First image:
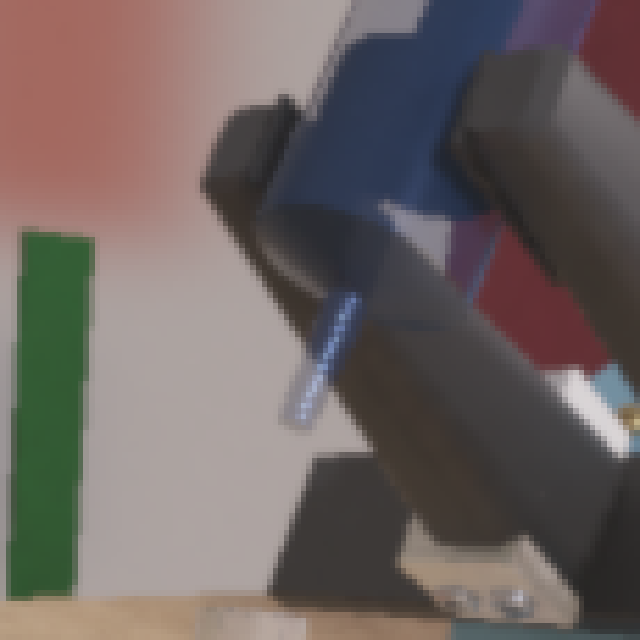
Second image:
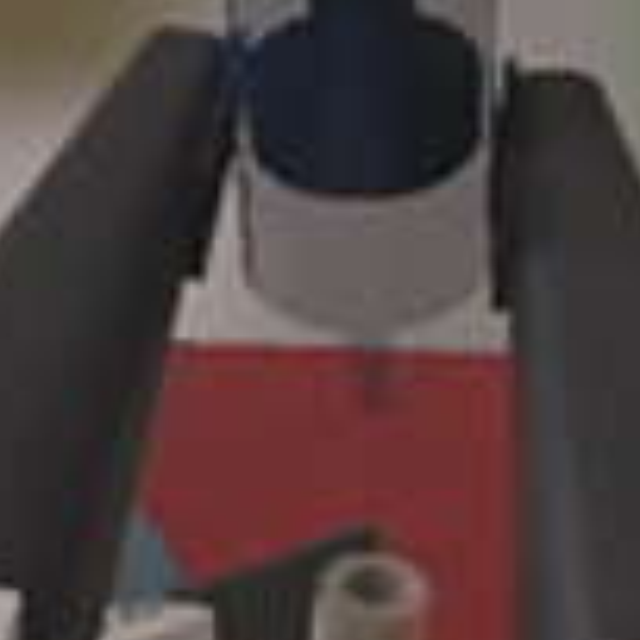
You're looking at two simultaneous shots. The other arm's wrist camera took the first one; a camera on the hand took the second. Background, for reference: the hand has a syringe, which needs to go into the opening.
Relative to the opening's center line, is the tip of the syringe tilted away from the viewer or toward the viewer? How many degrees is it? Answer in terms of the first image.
toward, 7°

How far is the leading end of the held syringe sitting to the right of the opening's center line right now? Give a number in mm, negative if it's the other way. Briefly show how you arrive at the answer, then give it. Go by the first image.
Tip at (294, 425), opening at (252, 612)
Gap along the axis ≈ 16.1 mm
Pushed straight in, it lands at (272, 613)
Its miss has a component of 19.8 px to the right
Scale that way ≈ 11.8 px/mm
Offset = 19.8 / 11.8 = 1.7 mm
Answer: 1.7

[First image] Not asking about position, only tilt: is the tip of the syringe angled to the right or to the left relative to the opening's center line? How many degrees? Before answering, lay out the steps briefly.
Tip at (294, 425)
30 mm back along its center line: (425, 119)
If it were straight, that would be at (335, 74)
The difference has a component of 96.3 px to the right
At about 11.69 px/mm, that's 96.3 / 11.69 = 8.2 mm
Its back end leans asin(8.2 / 30) = 16° that way, so its tip points to the left
Answer: left, 16°

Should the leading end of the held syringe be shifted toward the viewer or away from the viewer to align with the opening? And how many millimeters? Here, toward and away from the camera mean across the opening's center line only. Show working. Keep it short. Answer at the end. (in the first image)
The first image: tip at (294, 425), opening at (252, 612)
The second image: tip at (372, 400), opening at (376, 585)
Let g be the gap along the axis, d the offset away from the first image's camera, and s the offset to the right in the first image
s ≈ 1.7 mm
In the first image it looks 16.1 mm out along the axis: 1.0 g - 0.04 d = 16.1
In the second image it looks -2.2 mm across the axis (right is positive): 0.69 d - 0.72 s = -2.2
Solving: g = 16.0 mm, d = -1.4 mm
Answer: away, 1.4 mm
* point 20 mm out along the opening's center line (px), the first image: (279, 381)
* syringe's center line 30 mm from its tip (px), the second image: (364, 84)
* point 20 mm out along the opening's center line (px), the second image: (404, 357)
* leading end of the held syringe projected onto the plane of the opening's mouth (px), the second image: (350, 583)
